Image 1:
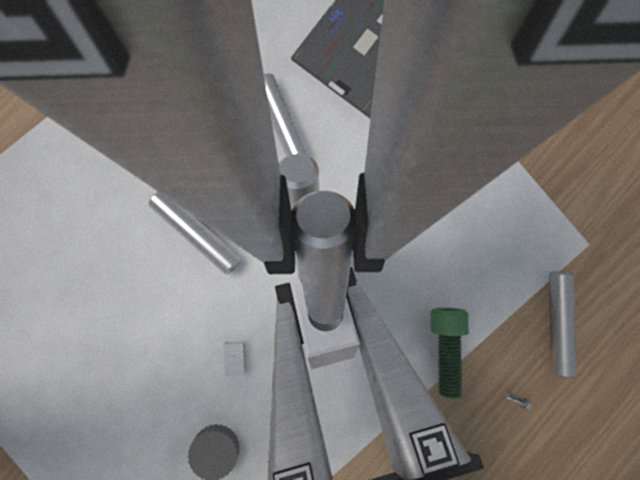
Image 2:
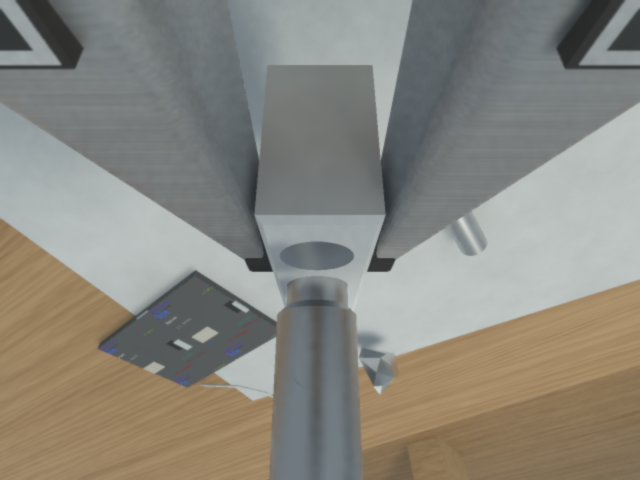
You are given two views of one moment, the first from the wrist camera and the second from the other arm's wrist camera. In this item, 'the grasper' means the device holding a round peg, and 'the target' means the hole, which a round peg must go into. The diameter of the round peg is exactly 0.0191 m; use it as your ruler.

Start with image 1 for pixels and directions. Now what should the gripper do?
It's lined up and straight, so push it straight in.
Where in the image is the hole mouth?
(325, 313)
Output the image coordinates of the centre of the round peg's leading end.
(325, 306)
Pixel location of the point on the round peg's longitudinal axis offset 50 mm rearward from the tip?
(324, 269)
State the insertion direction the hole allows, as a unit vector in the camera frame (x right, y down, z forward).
[0.02, 0.44, 0.90]
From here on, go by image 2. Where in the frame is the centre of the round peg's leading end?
(316, 308)
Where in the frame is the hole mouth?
(316, 257)
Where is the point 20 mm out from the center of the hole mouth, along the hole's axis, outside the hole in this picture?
(316, 335)
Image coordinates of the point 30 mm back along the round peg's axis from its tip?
(316, 448)
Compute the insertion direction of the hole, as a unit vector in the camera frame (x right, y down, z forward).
[0.00, -0.90, 0.43]
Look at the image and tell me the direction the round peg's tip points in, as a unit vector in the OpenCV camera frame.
[0.00, -0.90, 0.43]
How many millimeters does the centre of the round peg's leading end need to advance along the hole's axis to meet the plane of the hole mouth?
13 mm
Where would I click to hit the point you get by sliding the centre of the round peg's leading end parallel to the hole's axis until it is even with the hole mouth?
(316, 257)
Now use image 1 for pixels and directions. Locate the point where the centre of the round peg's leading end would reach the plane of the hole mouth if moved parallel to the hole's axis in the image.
(325, 313)
